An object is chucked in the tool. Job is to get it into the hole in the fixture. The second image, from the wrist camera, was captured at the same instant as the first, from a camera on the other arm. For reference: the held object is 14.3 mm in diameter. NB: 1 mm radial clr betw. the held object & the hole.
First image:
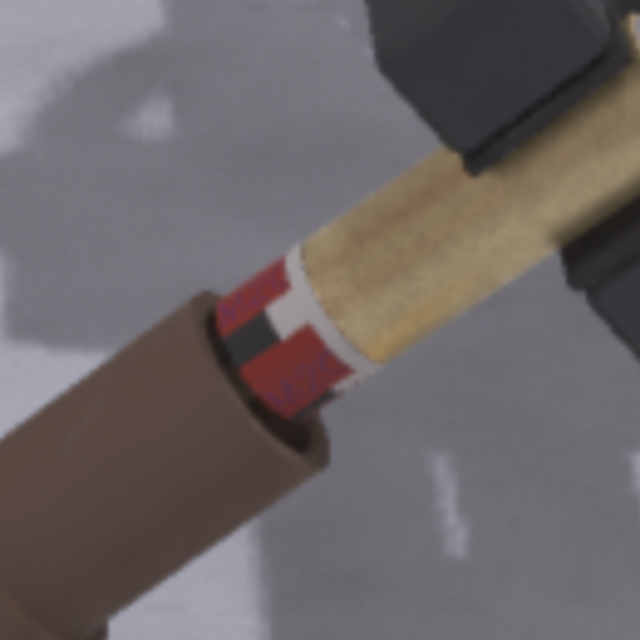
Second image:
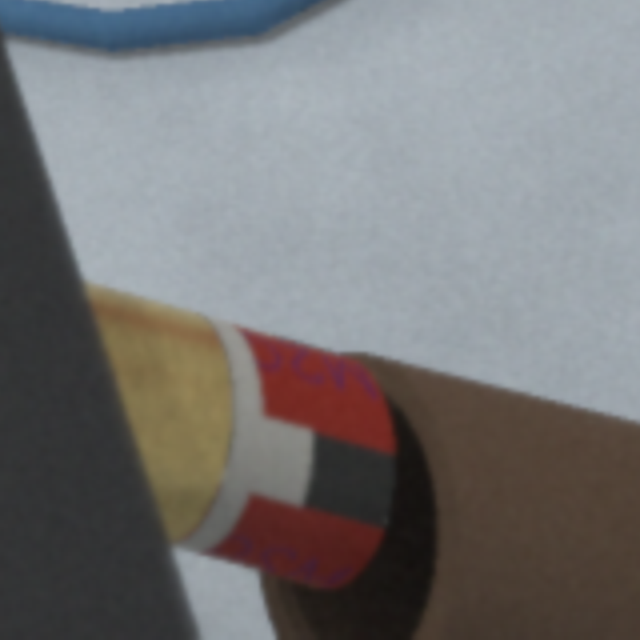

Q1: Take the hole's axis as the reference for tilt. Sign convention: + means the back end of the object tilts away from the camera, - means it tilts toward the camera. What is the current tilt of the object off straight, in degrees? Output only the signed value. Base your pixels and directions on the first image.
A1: -2
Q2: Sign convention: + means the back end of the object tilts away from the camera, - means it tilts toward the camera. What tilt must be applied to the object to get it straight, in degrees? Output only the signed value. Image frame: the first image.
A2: +2
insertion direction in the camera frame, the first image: [-0.79, 0.53, 0.30]
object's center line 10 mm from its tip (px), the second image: [187, 428]
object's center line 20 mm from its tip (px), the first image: [421, 250]
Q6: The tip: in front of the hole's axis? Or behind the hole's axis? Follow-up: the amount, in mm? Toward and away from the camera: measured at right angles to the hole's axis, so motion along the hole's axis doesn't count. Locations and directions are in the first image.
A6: 2.6 mm in front
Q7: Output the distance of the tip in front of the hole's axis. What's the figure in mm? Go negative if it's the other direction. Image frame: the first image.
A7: +2.6
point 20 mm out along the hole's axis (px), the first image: [421, 266]
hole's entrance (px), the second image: [348, 523]
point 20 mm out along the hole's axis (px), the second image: [60, 453]
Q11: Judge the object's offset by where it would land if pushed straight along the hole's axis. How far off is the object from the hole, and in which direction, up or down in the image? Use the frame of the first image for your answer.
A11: 1.7 mm up
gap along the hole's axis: 1.9 mm
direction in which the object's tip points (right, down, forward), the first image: [-0.80, 0.50, 0.33]
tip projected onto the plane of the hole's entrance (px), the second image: [359, 476]
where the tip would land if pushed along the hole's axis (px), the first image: [245, 371]
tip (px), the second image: [333, 469]
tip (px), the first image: [260, 361]
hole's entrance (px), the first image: [262, 380]
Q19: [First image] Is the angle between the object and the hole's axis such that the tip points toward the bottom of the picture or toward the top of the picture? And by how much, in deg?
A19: 1° up
